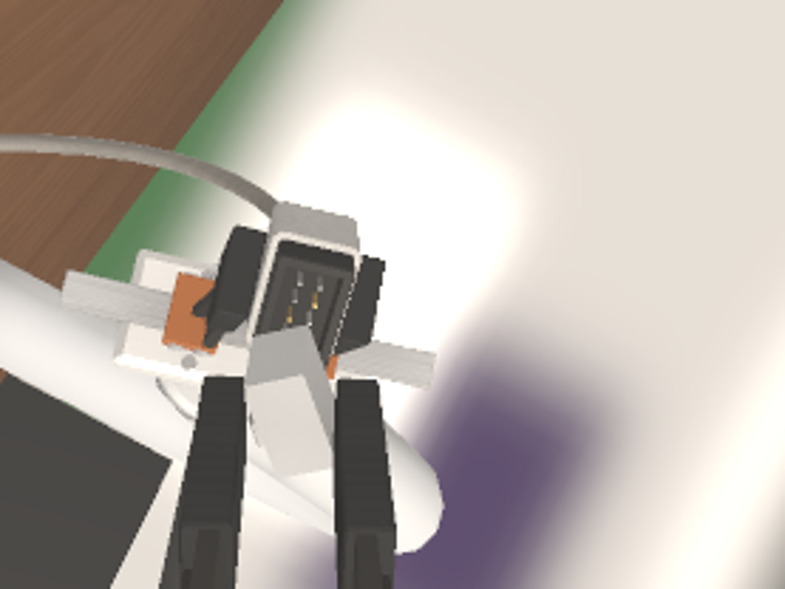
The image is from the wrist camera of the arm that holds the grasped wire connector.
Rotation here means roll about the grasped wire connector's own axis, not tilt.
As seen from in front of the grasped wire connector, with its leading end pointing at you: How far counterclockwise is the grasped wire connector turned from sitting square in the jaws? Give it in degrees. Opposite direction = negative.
-18
